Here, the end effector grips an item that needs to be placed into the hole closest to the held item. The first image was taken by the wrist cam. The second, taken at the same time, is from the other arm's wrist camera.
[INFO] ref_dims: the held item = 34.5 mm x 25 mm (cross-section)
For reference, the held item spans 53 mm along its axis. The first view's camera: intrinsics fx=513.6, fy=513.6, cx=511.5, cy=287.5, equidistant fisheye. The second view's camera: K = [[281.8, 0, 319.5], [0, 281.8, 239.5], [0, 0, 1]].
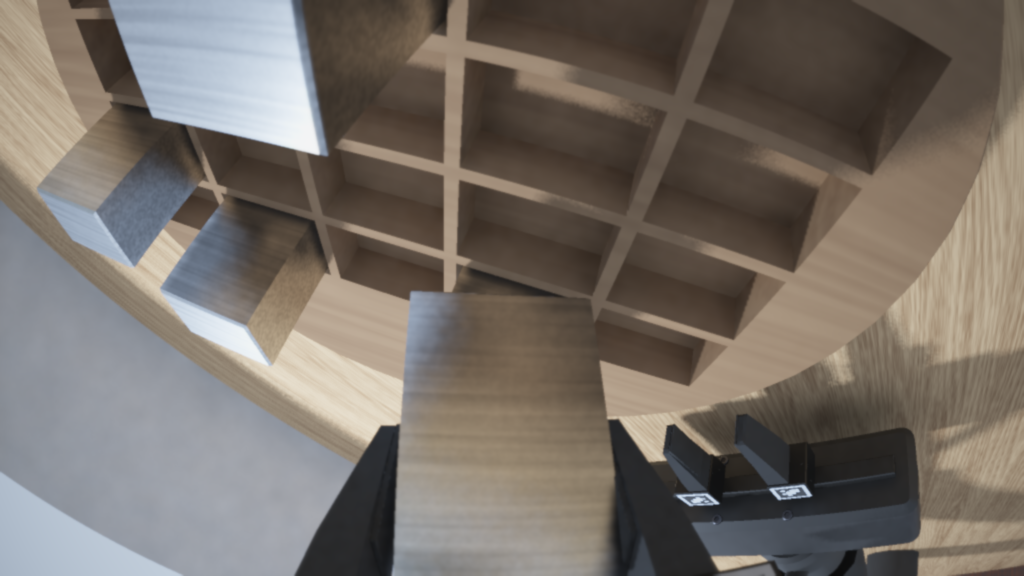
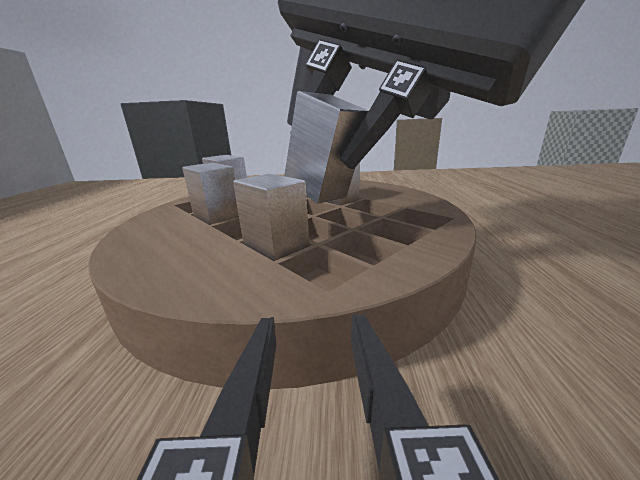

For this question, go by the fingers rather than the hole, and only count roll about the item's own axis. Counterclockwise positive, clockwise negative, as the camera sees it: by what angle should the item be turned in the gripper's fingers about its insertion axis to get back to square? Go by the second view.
6.7°
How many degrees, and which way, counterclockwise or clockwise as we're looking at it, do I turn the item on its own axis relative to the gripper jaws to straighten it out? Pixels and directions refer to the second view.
6.7 degrees counterclockwise
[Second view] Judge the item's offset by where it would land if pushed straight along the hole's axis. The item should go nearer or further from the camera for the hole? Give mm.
Nearer, 2 mm.
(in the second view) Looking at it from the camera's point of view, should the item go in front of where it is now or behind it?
front
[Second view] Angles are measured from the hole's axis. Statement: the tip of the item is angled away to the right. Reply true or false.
false
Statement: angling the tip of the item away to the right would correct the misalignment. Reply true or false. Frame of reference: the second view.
true
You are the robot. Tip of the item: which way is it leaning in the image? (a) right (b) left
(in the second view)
b
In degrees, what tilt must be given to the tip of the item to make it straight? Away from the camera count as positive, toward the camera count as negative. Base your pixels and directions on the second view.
-11.9°
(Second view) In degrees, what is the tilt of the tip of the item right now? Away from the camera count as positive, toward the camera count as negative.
+11.9°
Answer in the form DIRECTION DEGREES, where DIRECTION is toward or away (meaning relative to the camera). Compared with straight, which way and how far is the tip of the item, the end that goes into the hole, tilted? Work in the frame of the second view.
away 11.9
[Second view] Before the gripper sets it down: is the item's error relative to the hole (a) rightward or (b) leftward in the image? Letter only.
a
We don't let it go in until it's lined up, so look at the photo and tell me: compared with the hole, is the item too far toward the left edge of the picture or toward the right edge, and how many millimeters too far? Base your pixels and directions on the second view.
Toward the right edge, 1 mm
